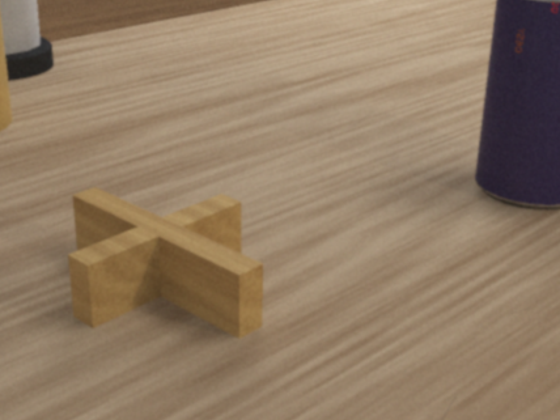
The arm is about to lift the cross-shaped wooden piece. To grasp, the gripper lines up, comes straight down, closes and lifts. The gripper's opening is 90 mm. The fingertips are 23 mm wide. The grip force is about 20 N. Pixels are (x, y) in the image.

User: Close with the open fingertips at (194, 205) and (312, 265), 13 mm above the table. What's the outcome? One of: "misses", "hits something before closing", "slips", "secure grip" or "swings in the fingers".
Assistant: secure grip
